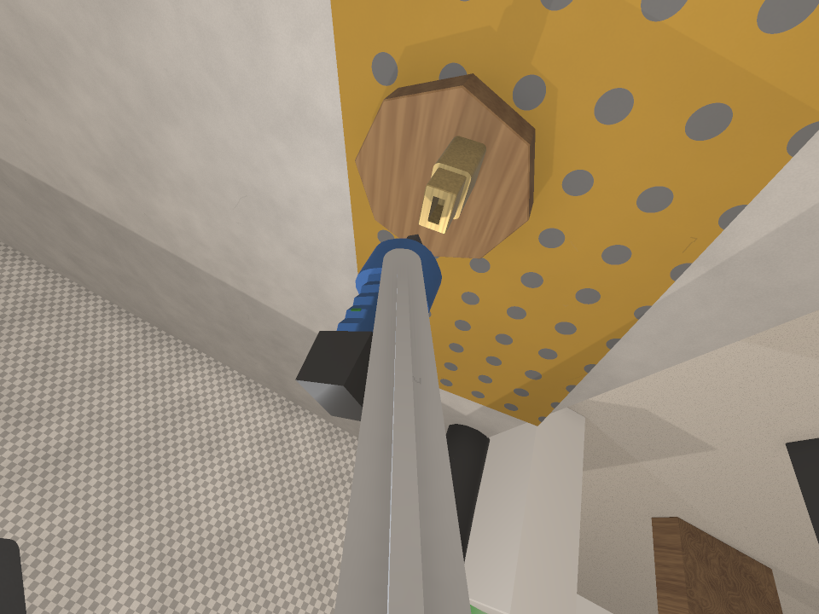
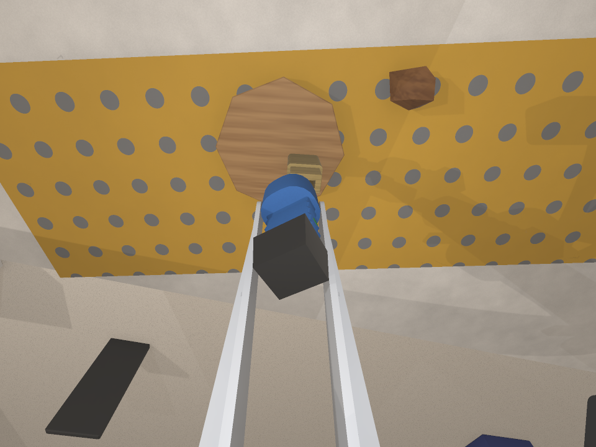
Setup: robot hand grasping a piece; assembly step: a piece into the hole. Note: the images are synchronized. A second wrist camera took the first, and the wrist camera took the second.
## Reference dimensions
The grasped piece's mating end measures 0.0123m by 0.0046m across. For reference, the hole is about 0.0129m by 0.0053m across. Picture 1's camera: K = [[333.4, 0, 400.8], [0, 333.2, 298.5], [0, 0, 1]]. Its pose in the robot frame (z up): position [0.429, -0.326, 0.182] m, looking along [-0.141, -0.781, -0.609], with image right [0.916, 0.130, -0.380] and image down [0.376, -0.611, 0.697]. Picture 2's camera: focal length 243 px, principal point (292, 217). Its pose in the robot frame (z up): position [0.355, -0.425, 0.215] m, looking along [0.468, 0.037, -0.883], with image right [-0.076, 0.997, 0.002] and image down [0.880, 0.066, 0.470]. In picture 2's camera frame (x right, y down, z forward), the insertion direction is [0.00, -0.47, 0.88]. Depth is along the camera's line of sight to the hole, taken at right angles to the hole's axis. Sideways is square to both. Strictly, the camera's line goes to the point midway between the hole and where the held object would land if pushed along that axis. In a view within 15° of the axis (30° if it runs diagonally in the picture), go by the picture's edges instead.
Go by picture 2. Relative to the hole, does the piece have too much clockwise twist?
No.
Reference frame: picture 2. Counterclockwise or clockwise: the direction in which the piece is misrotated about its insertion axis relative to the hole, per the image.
counterclockwise
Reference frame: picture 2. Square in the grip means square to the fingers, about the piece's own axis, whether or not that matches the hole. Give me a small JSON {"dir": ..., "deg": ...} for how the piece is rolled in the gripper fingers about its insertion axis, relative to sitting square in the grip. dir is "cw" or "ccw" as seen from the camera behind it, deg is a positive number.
{"dir": "ccw", "deg": 28}
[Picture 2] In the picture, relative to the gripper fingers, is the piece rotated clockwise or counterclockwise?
It's rotated counterclockwise.
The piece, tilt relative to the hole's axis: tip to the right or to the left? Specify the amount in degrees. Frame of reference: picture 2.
0 degrees
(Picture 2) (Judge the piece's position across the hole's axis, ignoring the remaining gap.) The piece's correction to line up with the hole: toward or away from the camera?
Away
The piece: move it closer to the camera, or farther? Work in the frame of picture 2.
Farther
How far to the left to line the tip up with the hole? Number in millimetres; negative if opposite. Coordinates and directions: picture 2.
-10
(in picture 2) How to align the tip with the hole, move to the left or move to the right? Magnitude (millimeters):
Right, 10 mm
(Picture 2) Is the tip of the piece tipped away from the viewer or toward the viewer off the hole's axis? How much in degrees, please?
Toward, 2 degrees
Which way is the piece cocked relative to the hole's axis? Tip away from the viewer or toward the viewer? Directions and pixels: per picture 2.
Toward
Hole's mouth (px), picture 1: (436, 210)
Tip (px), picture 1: (418, 246)
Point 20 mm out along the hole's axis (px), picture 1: (419, 238)
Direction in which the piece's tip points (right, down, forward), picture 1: [0.35, -0.70, 0.62]
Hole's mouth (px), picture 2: (305, 183)
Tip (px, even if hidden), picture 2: (290, 188)
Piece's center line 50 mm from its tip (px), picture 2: (291, 234)
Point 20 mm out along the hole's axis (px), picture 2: (307, 195)
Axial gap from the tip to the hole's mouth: 13 mm
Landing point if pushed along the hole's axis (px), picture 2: (290, 180)
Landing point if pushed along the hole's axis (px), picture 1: (429, 228)
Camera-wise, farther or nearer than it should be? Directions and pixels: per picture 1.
Farther
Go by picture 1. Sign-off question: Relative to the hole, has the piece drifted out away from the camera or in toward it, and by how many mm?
Out away from the camera, 10 mm
